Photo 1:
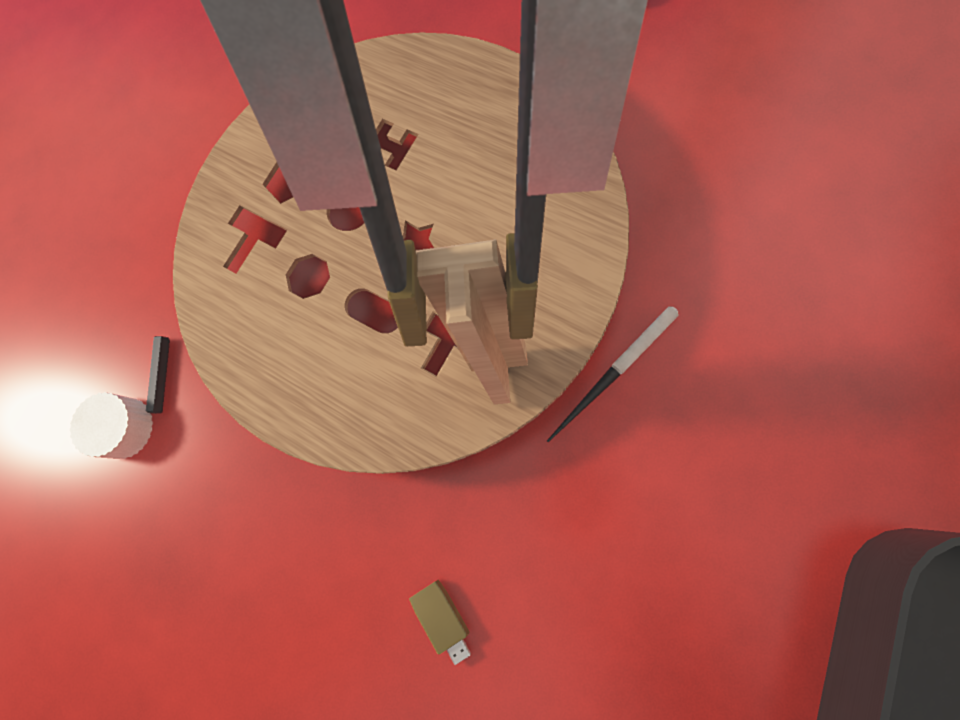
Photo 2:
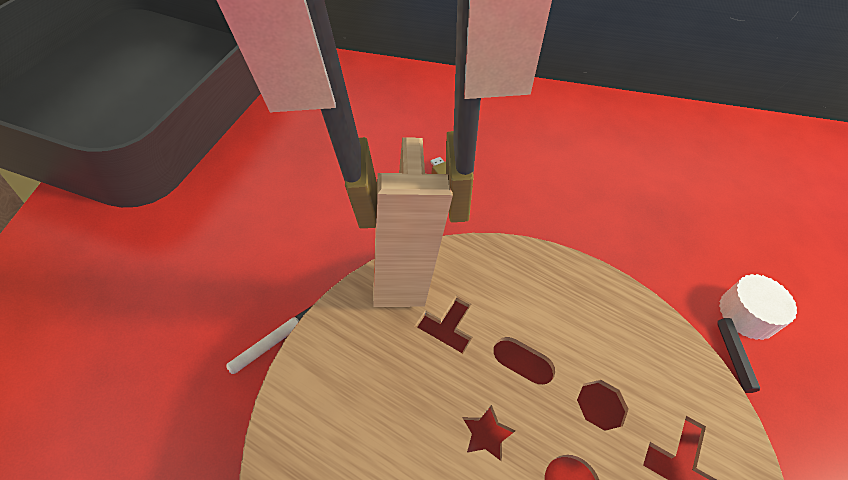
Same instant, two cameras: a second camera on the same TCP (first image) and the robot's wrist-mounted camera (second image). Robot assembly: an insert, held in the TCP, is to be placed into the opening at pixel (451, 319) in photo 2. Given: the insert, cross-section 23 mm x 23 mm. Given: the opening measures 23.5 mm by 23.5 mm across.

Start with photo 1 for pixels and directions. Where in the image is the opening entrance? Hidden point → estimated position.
[443, 347]
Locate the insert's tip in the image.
[500, 377]
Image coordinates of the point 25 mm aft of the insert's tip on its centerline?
[491, 357]
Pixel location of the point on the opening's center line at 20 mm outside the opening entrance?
[432, 335]
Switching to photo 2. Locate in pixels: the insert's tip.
[398, 284]
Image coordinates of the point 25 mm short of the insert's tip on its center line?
[401, 258]
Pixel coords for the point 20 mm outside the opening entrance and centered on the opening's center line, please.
[457, 296]
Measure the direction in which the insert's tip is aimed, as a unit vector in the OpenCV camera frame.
[-0.10, 0.51, 0.85]
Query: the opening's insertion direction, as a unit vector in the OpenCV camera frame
[-0.09, 0.60, 0.80]
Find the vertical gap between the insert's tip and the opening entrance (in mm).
4.0
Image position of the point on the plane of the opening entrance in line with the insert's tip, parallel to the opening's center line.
[398, 289]
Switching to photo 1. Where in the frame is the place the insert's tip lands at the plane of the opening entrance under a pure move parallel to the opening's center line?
[501, 379]
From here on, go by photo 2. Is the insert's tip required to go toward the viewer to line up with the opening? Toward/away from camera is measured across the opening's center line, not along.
Yes
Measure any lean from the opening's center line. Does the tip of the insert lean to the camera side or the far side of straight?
It leans to the far side, by 5.7°.
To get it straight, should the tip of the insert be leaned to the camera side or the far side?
Lean it 5.7° to the camera side.
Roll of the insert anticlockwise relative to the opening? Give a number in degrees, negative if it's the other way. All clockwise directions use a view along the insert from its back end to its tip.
34.1
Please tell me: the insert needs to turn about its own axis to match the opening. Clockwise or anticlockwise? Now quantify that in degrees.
34.1 deg clockwise
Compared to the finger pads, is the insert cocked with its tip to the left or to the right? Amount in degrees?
8.0 deg left
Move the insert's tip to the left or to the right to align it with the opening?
Right
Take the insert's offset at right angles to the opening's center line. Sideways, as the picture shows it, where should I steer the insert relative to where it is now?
Further right
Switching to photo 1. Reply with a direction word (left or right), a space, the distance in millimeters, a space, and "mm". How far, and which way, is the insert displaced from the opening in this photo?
right 24.9 mm
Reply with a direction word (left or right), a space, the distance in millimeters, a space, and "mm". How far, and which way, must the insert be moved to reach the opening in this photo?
left 24.9 mm
